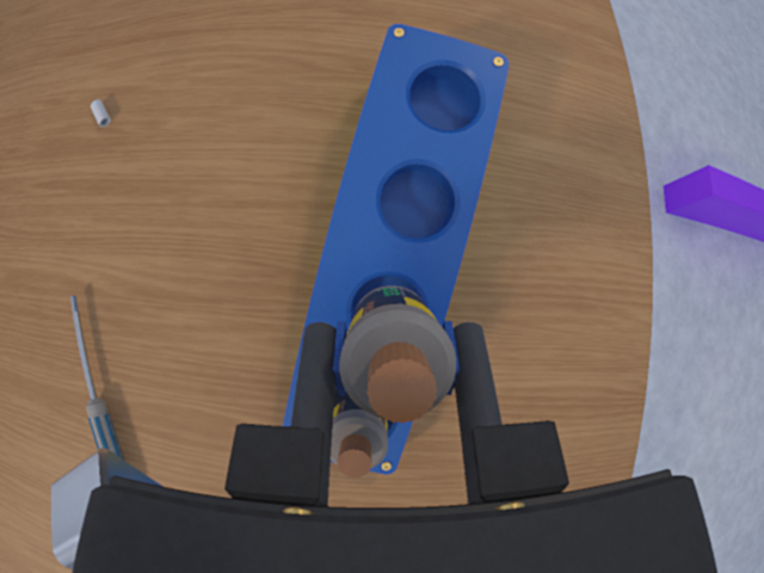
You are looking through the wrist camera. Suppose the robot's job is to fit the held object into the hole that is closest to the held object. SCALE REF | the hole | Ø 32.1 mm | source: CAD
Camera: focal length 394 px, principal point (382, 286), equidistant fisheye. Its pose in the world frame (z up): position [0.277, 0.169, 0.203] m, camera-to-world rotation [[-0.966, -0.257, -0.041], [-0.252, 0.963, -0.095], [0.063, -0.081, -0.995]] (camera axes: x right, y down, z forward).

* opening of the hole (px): (387, 313)
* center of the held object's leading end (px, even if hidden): (391, 323)
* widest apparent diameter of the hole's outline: 75 px
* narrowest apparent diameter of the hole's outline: 73 px
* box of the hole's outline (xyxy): [350, 276, 424, 349]
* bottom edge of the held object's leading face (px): (391, 354)
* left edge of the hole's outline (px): (350, 313)
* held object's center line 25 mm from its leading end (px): (394, 343)
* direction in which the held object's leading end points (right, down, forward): [-0.01, -0.12, 0.99]
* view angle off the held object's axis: 12 degrees
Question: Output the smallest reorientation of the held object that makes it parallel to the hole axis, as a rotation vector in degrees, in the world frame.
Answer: [0, 0, 0]
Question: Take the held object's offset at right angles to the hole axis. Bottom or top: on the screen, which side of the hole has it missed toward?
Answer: top
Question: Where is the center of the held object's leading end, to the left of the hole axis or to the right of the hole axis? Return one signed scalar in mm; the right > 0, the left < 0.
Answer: 0.1
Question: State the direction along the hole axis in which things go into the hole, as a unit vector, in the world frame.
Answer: [0.00, -0.20, -0.98]
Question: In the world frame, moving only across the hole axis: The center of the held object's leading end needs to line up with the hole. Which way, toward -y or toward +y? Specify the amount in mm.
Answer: 4.0 mm +y
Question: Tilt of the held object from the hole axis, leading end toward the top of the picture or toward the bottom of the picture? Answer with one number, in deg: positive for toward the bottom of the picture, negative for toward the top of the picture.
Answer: 0
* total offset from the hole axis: 4.2 mm
